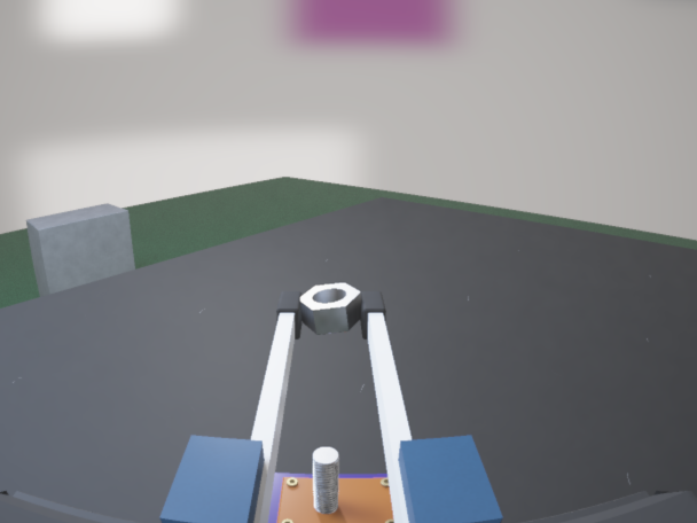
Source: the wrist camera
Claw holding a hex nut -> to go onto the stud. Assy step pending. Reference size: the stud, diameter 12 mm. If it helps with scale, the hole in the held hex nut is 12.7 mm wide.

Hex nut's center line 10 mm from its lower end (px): (329, 296)
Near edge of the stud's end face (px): (325, 463)
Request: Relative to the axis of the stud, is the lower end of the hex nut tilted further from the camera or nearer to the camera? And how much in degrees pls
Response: Further, 1°
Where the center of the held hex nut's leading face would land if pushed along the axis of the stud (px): (332, 460)
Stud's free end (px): (325, 455)
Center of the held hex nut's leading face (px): (333, 320)
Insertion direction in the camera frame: [0.00, 0.97, 0.23]
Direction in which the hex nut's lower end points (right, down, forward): [0.13, 0.96, 0.24]
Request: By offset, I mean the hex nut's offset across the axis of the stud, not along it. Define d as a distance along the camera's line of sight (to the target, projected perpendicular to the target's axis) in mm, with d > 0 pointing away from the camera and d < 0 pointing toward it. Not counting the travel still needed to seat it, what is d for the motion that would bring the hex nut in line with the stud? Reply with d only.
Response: 3.4
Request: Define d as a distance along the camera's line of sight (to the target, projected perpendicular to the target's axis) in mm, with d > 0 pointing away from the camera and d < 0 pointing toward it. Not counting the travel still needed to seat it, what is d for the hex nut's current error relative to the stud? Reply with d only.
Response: -3.4
